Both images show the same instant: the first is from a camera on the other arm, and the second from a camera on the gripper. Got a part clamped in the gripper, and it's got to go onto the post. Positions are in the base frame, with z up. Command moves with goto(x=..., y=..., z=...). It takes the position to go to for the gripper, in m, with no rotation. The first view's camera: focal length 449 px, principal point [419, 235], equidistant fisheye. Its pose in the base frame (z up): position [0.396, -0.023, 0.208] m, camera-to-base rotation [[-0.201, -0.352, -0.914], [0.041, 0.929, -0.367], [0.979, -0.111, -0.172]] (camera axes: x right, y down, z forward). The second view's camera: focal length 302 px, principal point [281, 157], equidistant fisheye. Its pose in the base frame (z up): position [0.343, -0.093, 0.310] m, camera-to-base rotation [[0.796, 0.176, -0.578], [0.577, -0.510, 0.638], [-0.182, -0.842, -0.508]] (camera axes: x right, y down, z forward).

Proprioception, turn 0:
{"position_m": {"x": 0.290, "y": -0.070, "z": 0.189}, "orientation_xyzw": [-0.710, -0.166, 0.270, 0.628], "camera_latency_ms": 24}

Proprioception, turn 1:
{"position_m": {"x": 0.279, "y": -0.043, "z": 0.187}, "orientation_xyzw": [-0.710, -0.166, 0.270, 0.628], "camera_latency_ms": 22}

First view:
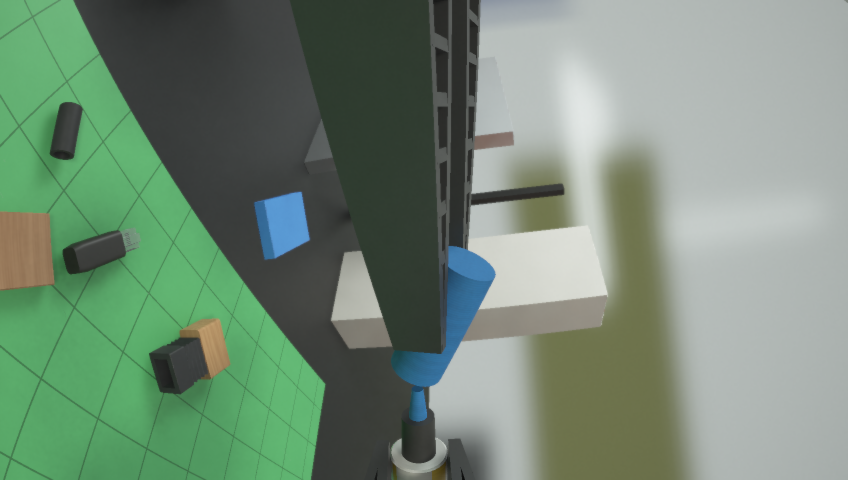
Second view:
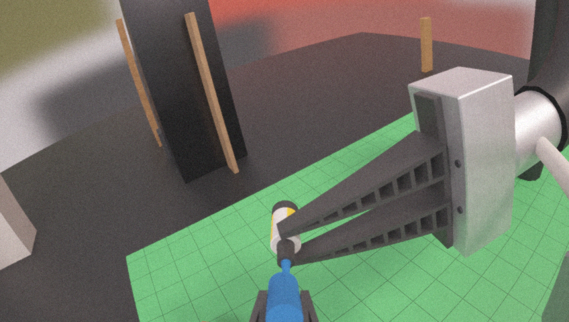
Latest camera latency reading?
22 ms

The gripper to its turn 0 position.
goto(x=0.290, y=-0.070, z=0.189)
